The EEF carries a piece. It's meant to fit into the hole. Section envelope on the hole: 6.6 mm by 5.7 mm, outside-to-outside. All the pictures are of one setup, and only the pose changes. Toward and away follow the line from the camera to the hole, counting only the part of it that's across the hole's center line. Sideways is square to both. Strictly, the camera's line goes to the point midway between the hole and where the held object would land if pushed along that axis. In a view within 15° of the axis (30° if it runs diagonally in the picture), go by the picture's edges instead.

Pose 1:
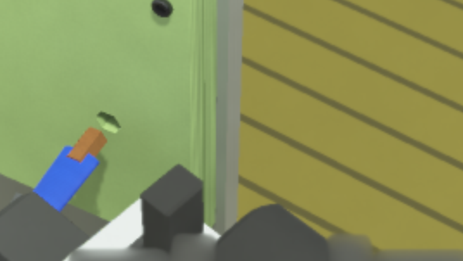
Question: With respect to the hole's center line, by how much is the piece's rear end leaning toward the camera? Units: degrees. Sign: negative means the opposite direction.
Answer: 0

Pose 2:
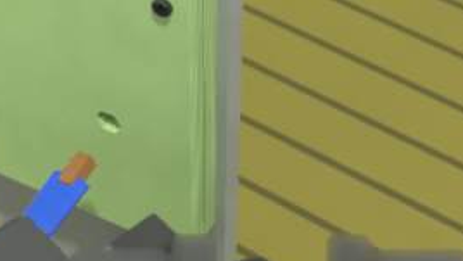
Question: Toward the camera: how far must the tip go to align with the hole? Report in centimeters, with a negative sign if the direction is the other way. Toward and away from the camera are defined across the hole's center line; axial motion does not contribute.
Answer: 0.06
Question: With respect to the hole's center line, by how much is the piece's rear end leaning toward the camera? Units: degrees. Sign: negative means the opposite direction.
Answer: 5

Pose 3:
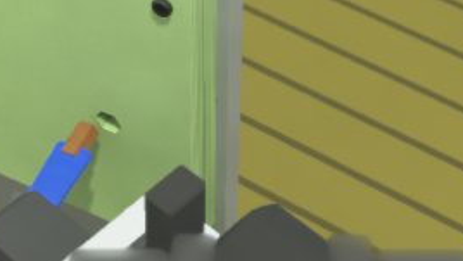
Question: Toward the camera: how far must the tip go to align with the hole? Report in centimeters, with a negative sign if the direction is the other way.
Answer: 0.37
